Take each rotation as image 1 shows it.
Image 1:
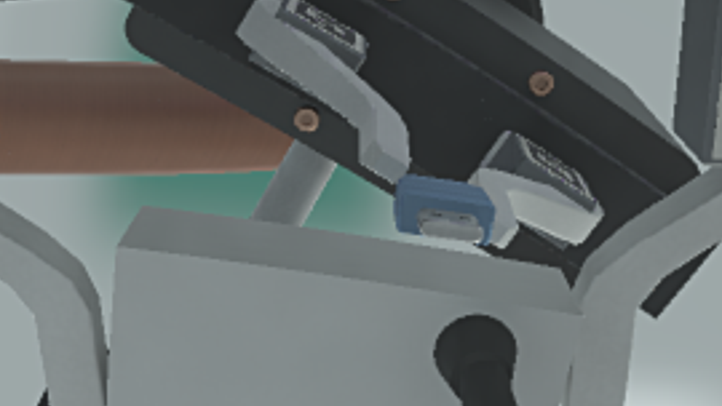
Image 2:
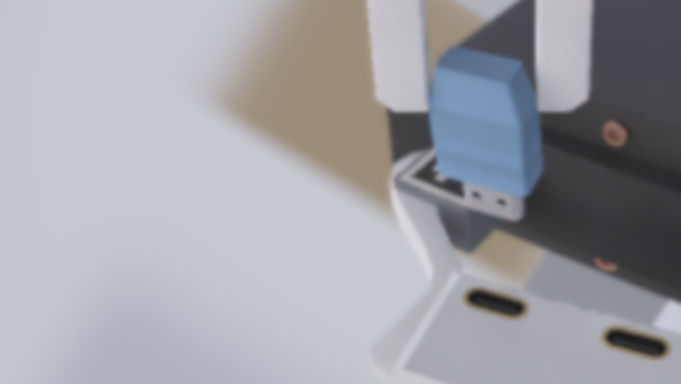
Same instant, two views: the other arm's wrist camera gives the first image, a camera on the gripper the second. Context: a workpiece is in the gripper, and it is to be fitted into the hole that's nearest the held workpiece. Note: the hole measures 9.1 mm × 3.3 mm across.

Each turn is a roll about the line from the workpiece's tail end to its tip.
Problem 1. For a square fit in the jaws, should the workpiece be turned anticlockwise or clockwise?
clockwise
